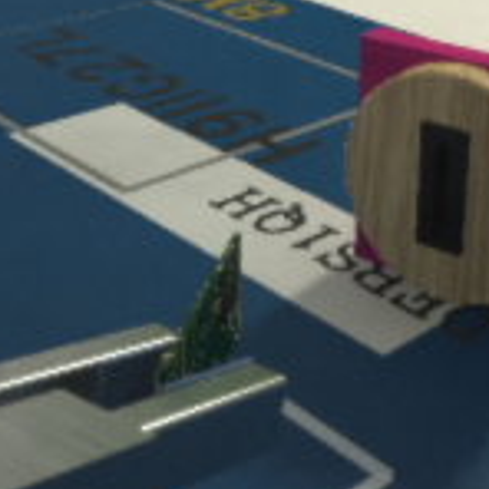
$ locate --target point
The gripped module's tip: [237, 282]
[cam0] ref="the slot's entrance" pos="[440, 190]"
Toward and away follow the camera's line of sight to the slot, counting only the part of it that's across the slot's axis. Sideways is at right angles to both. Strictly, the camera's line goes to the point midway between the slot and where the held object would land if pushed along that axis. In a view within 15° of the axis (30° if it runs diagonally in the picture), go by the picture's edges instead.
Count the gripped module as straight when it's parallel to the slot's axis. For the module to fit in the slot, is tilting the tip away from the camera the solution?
No
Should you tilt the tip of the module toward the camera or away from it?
toward
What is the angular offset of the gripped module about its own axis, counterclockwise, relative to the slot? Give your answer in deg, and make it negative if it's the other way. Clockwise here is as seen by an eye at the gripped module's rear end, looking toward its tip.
2
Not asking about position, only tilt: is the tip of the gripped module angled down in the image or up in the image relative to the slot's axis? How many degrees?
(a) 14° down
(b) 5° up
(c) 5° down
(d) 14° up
d
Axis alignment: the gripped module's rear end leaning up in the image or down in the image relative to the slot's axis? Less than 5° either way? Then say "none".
Down
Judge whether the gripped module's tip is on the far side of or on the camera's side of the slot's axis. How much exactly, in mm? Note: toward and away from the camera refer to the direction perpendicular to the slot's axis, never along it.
Far side, 6.2 mm
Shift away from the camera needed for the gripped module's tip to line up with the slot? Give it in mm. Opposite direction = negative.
-6.2
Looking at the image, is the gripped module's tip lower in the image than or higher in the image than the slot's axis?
Higher
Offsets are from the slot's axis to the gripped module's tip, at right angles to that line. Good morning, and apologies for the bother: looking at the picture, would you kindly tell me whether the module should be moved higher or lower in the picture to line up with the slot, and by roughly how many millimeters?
Lower, by 8.4 mm
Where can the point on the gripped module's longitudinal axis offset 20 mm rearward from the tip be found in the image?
[217, 324]
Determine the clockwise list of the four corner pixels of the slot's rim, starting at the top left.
[435, 143], [449, 147], [444, 235], [431, 231]
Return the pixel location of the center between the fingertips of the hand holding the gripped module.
[218, 381]
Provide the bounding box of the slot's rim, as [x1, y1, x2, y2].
[431, 143, 449, 235]
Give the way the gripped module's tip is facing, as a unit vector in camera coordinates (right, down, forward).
[0.05, -0.18, 0.98]
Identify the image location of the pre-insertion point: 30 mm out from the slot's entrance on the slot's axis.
[375, 235]
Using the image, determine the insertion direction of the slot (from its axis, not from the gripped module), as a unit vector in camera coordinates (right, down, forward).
[0.52, -0.24, 0.82]
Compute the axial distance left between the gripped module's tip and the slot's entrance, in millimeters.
67.1 mm
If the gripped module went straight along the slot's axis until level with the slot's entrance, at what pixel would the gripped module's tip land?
[406, 173]
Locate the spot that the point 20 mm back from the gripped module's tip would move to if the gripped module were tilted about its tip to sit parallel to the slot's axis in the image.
[171, 326]
